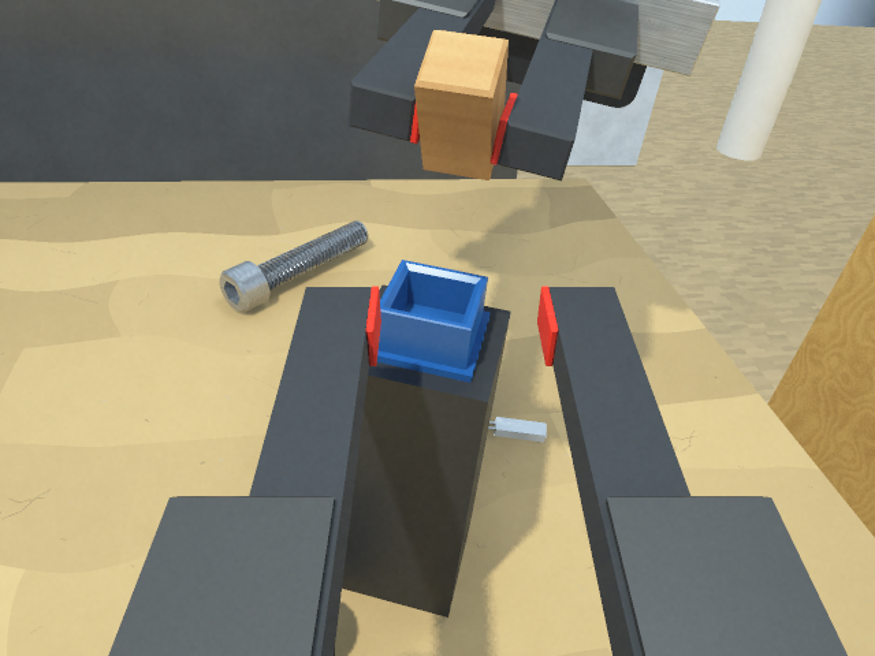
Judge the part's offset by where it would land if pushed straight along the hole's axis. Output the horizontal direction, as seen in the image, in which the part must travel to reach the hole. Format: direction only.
left
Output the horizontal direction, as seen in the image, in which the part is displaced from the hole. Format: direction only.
right
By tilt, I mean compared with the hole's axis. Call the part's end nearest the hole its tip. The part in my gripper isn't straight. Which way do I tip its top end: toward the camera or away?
Away from the camera.
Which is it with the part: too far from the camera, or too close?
Too close to the camera, 1.2 mm.
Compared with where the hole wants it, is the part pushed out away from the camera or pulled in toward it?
Pulled in
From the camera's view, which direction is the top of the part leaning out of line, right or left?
Left
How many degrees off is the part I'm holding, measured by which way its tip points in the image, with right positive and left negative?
5°
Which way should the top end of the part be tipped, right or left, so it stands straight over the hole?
It should be tipped right.
